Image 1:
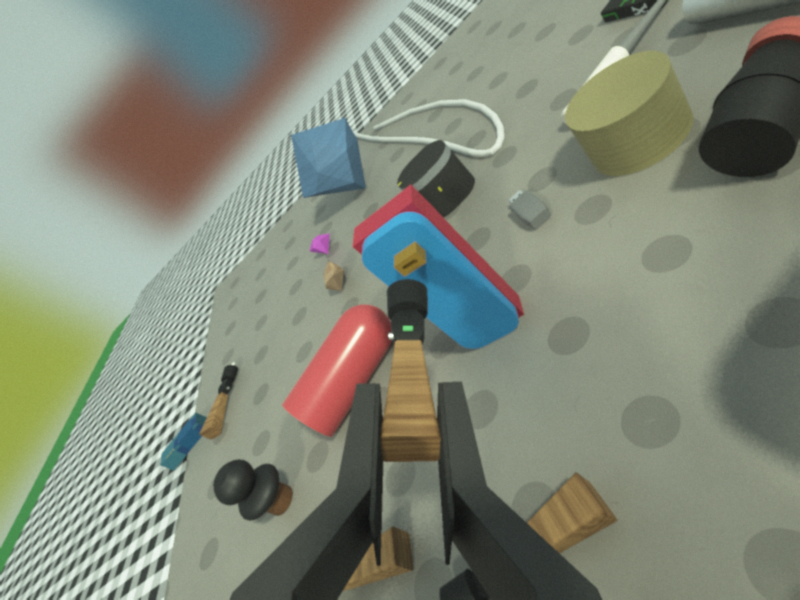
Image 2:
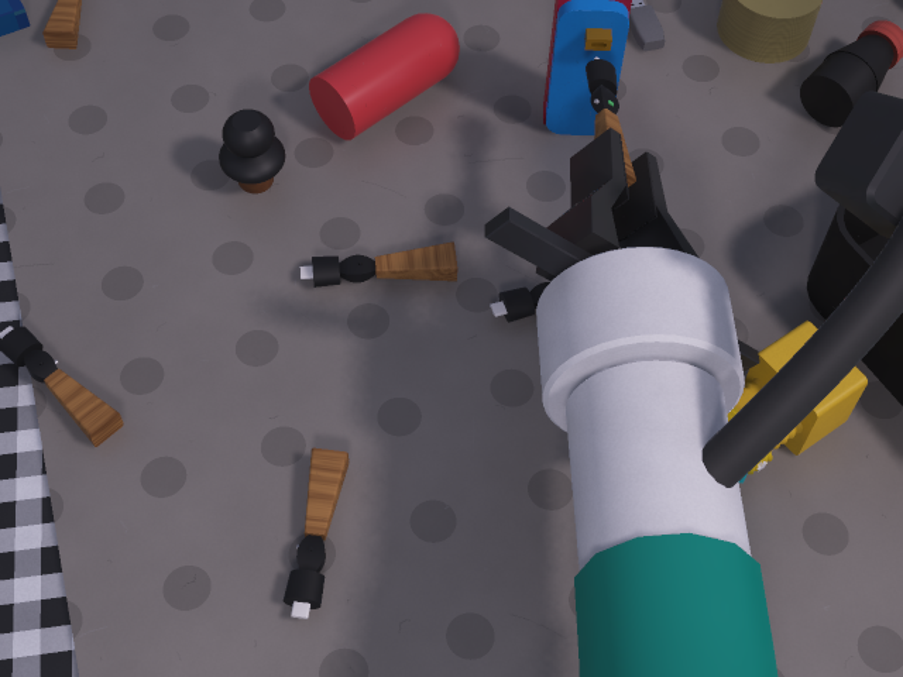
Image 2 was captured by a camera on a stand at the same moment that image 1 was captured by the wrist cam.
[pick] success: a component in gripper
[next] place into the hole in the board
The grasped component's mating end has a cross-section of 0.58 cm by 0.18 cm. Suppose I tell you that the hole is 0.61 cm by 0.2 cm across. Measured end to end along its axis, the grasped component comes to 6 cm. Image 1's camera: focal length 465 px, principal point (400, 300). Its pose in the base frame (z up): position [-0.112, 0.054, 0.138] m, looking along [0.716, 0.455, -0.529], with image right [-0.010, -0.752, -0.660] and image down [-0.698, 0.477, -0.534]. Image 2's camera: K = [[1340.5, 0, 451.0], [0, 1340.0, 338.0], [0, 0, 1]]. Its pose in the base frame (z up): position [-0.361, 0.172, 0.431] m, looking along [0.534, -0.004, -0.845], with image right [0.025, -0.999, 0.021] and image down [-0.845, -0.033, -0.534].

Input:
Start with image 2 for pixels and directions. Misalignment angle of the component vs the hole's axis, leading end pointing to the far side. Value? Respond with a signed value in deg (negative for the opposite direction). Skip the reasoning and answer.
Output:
3
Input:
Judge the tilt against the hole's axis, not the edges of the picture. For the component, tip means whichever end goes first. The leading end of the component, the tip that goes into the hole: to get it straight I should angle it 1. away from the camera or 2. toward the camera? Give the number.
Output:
2
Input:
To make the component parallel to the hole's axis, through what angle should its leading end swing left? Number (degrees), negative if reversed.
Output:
-3
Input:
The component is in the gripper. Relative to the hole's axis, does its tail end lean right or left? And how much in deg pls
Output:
3° right
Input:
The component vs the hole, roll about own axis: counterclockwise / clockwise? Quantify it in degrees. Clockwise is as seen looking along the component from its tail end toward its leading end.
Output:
40° clockwise
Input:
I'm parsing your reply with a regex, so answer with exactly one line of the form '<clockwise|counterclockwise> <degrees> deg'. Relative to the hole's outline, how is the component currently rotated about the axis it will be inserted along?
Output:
clockwise 40 deg
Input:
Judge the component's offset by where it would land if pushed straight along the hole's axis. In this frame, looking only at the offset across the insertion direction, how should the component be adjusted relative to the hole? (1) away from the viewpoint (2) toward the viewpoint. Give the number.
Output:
1
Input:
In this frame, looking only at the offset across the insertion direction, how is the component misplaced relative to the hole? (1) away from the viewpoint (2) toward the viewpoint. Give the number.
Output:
2
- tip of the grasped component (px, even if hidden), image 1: (406, 282)
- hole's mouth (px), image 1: (410, 264)
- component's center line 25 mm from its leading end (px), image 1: (408, 337)
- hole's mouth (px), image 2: (598, 45)
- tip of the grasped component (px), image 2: (599, 61)
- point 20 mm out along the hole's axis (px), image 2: (600, 84)
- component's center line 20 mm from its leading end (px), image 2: (604, 98)
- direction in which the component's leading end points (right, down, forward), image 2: [-0.02, -0.81, 0.59]
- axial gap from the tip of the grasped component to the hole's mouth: 10 mm
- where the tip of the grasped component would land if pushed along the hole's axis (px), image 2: (598, 41)
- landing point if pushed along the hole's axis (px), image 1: (406, 261)
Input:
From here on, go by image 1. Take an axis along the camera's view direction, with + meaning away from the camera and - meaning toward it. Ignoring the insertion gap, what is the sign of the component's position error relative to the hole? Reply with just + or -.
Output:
-
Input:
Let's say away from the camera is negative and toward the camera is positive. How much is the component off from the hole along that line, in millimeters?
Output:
+1 mm
